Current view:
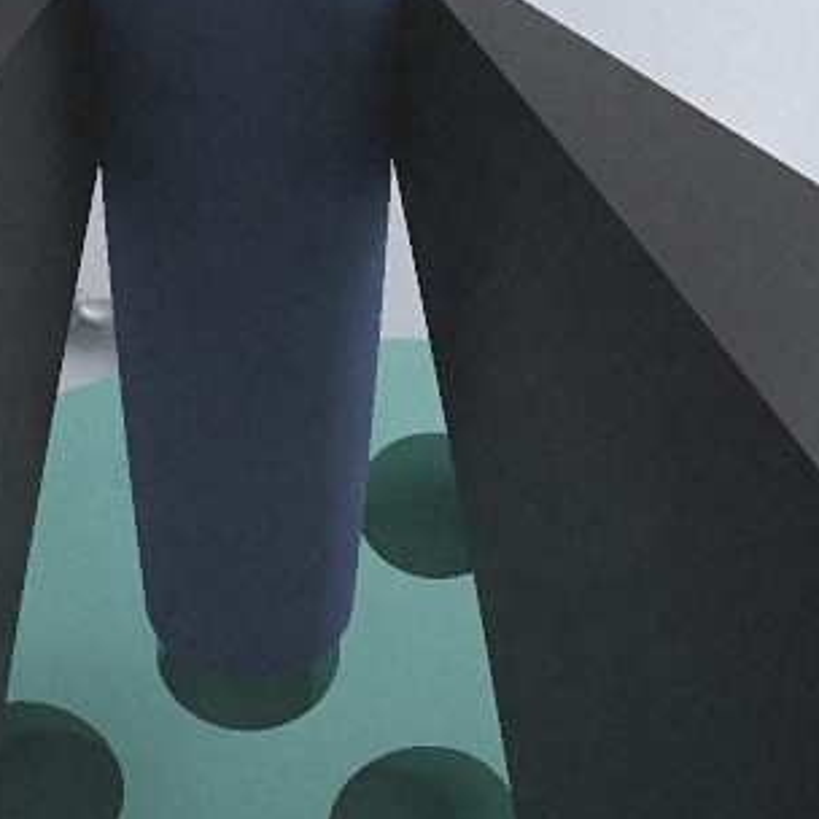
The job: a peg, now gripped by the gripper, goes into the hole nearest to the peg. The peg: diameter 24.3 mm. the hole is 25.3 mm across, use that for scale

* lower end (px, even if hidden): [249, 606]
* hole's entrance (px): [248, 648]
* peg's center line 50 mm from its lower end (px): [247, 295]
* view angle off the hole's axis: 12.6°
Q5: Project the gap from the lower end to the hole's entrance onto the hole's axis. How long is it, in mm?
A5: Unclear when looking along the axis: about 11 to 27 mm. A look from the side would settle it.
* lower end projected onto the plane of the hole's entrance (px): [237, 644]
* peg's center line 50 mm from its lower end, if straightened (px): [293, 454]
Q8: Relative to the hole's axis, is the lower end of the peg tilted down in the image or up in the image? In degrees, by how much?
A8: down, 20.1°
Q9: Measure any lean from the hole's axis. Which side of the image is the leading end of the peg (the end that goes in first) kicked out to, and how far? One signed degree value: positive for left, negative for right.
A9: -3.8°
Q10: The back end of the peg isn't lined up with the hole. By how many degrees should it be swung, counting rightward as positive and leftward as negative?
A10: +3.8°
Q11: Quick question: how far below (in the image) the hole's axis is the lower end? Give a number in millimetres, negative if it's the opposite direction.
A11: -1
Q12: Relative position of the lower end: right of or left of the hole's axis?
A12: left
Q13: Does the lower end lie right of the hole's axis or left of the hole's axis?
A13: left
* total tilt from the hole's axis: 20.5°
